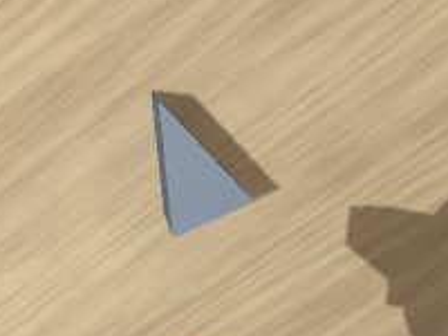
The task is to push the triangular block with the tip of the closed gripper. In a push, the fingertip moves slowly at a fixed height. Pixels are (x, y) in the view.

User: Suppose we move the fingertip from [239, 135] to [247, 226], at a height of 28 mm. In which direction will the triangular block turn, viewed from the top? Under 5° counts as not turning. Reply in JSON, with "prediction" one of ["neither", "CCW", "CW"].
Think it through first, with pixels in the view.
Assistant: In the view, it goes mostly down.
The center of mass is at [189, 170]. Projected to the push's height, it's at [191, 174].
The push's line passes right of the center of mass.
Pushing down, right of the center of mass, turns it clockwise.
Answer: {"prediction": "CW"}
